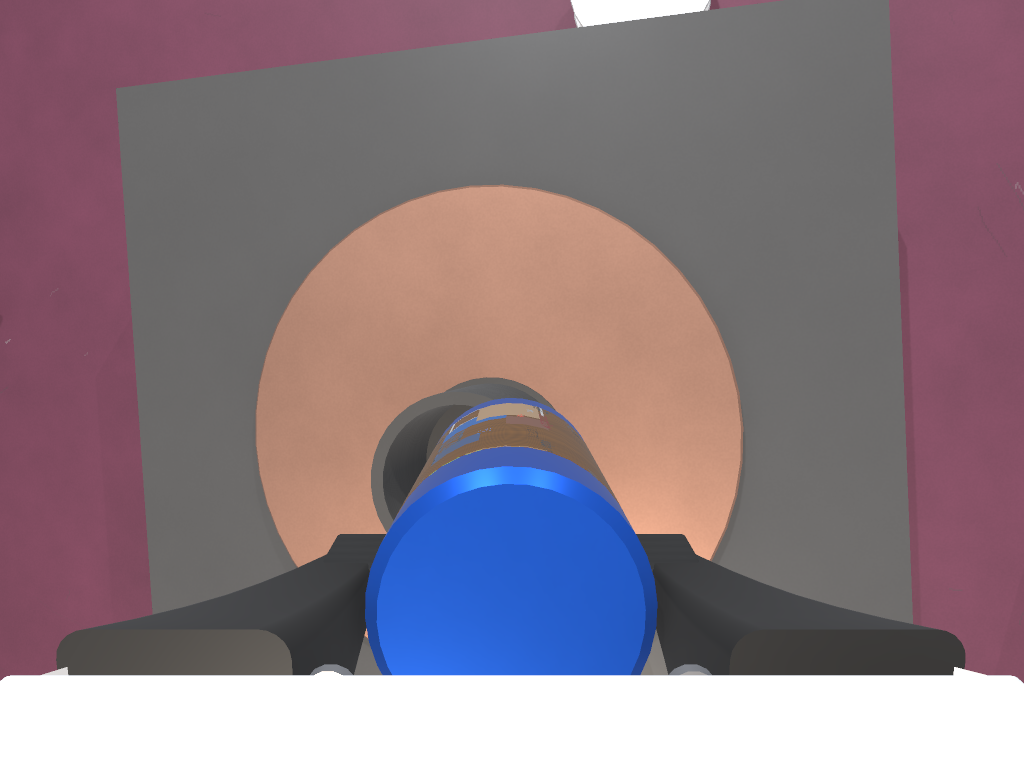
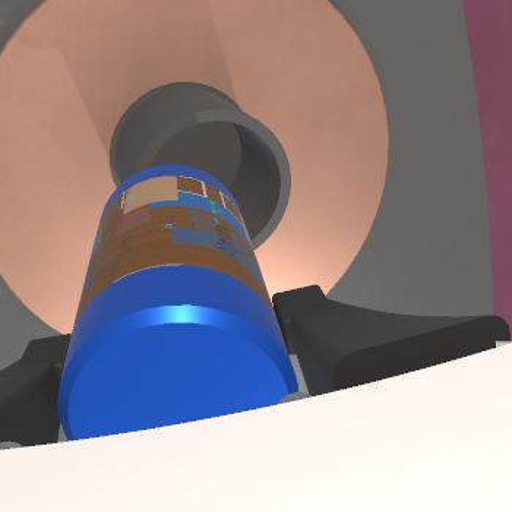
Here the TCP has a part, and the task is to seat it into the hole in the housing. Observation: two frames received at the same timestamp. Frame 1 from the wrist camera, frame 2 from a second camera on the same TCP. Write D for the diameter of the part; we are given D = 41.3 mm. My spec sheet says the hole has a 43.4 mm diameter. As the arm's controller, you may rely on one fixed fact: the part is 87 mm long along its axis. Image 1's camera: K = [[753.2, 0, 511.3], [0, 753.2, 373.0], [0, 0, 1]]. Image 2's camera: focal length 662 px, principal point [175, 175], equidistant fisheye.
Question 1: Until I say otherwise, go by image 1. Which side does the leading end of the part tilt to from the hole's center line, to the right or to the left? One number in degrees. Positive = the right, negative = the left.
-10
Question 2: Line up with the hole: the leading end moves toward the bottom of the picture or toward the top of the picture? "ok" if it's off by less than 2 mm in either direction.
Down
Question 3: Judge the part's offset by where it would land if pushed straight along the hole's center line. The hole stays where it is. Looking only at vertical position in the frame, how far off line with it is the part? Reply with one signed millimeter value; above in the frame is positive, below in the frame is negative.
+4.3 mm
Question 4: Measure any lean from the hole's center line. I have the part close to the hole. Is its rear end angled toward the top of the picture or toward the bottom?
Bottom
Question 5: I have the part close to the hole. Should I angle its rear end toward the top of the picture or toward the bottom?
Top
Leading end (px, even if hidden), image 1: [511, 477]
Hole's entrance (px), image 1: [458, 483]
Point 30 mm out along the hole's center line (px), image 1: [426, 507]
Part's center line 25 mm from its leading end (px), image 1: [511, 502]
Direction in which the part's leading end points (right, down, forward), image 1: [0.00, -0.08, 1.00]
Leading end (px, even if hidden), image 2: [171, 232]
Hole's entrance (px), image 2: [214, 190]
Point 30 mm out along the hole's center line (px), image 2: [243, 224]
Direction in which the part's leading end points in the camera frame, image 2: [-0.02, -0.28, 0.96]
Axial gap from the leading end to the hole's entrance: 0.0121 m
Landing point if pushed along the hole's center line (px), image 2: [163, 218]
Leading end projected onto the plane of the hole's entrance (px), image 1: [519, 469]
